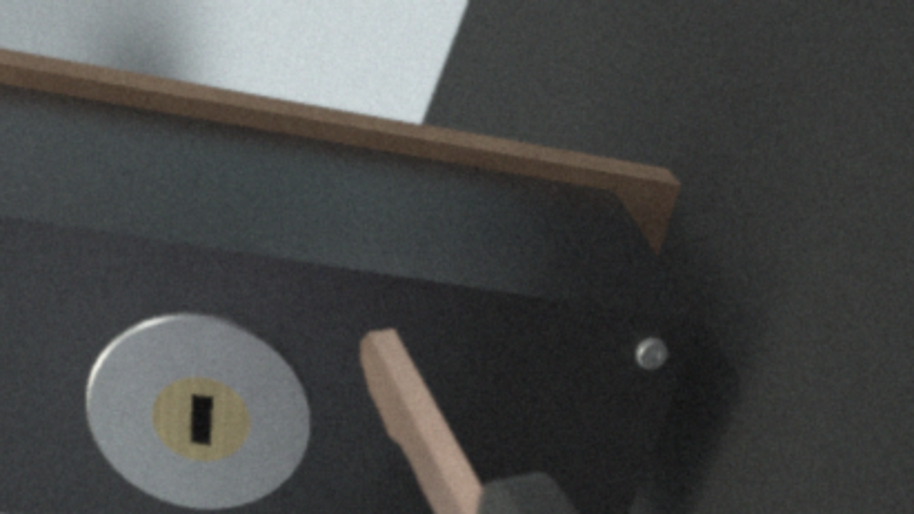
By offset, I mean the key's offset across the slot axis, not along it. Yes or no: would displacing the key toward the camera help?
No
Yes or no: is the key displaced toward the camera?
Yes
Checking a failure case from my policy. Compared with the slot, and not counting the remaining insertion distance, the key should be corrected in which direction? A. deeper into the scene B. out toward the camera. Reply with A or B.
A
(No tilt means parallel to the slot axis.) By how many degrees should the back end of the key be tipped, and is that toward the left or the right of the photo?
14°, toward the left.
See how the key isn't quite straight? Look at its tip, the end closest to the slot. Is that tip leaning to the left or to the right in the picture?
Left
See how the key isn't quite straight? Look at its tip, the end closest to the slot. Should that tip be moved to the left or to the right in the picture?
Right
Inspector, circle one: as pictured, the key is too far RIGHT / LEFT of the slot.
Right
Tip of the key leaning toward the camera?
Yes
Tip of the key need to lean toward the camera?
No
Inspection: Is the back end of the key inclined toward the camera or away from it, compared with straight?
The back end is inclined 4° away from the camera.
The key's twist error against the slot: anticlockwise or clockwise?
The twist error is anticlockwise.
